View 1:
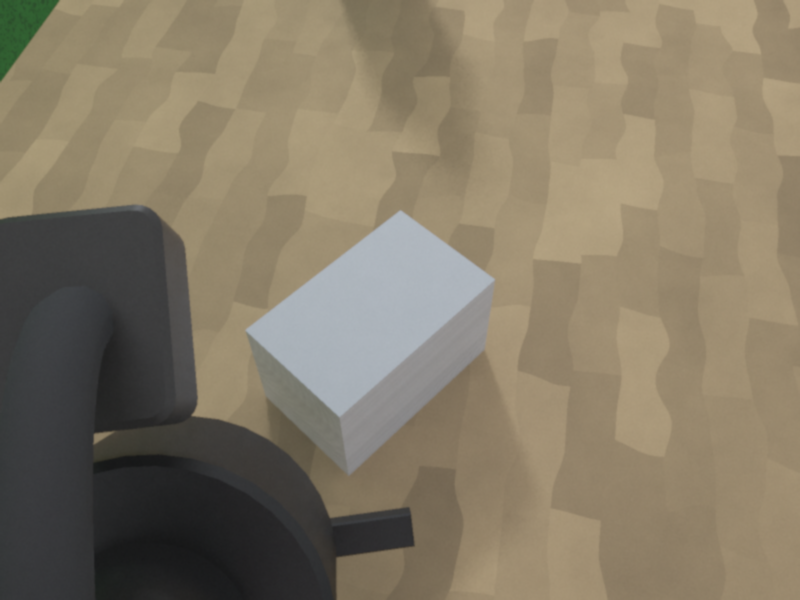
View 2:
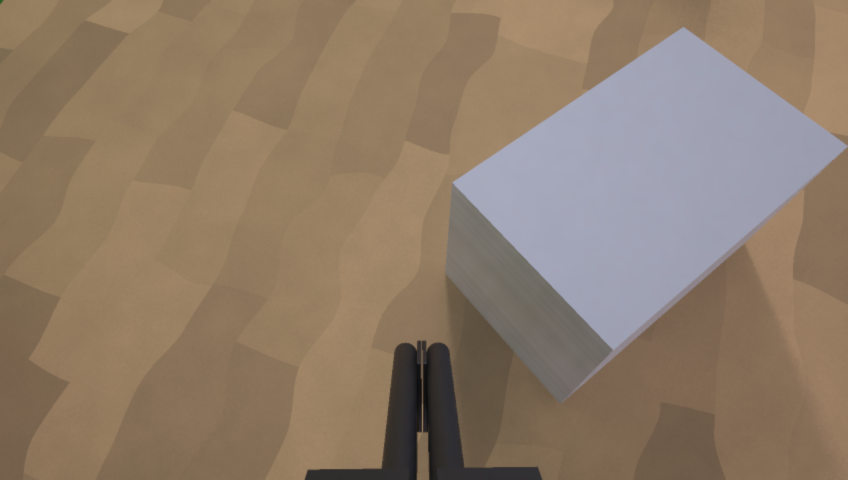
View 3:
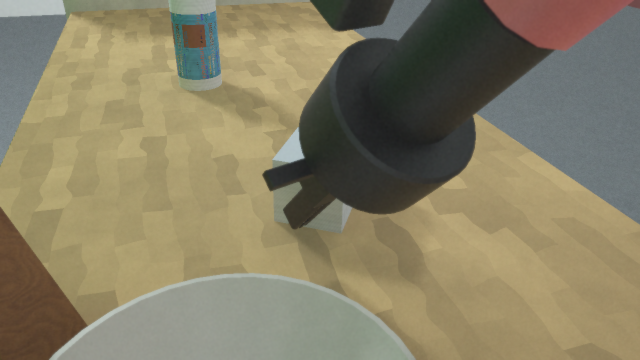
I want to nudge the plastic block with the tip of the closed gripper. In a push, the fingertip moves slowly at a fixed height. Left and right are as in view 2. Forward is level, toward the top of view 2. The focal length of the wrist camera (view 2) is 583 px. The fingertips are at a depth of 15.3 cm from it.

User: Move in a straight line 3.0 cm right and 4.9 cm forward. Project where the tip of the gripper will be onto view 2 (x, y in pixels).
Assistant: [521, 210]

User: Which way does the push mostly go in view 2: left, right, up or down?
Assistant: up

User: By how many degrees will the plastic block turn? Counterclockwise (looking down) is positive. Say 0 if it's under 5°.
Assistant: -18
